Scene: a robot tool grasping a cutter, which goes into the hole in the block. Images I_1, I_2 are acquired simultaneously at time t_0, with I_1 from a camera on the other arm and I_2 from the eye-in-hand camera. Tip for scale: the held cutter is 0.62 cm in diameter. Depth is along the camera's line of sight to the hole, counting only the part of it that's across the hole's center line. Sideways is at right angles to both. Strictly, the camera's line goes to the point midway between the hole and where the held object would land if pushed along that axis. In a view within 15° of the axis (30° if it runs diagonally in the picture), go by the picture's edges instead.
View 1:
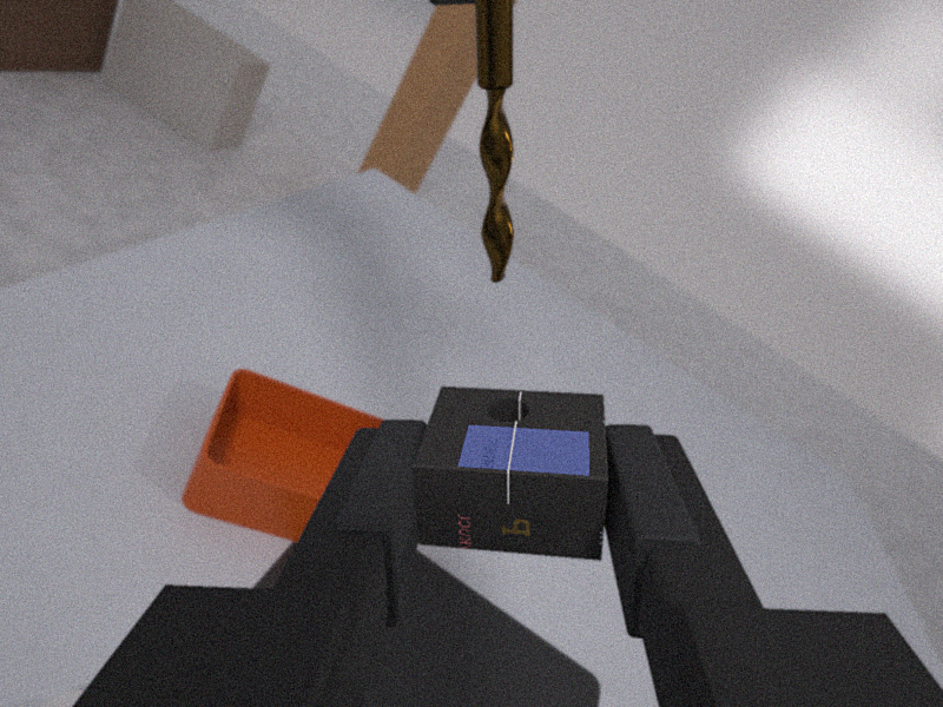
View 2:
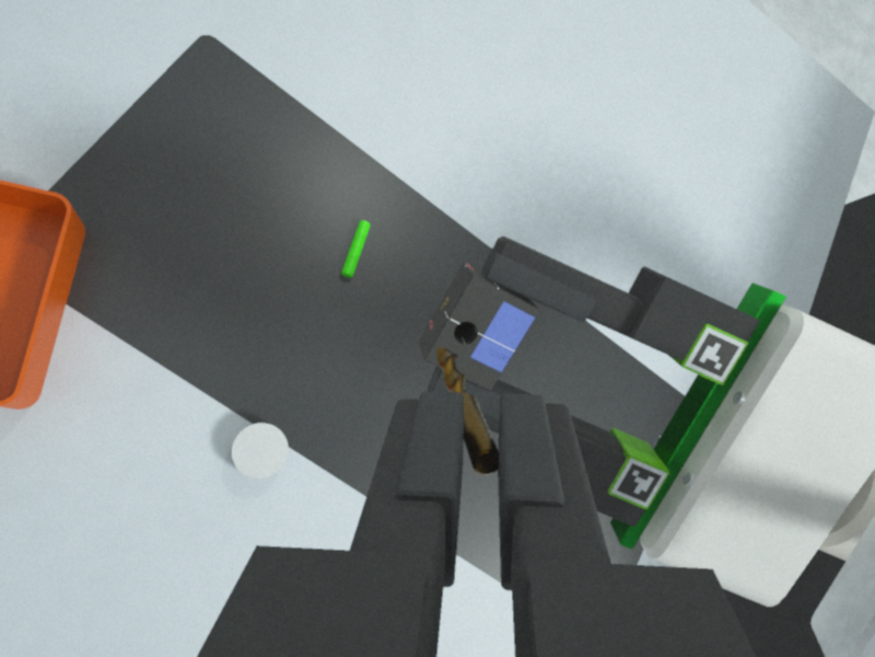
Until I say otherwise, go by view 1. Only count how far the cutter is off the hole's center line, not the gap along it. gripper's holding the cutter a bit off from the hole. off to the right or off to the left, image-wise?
to the left

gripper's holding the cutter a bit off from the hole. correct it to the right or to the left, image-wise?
to the right

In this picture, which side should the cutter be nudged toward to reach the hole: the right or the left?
It should be nudged toward the right.

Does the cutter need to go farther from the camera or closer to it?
Closer to the camera, by 10 mm.
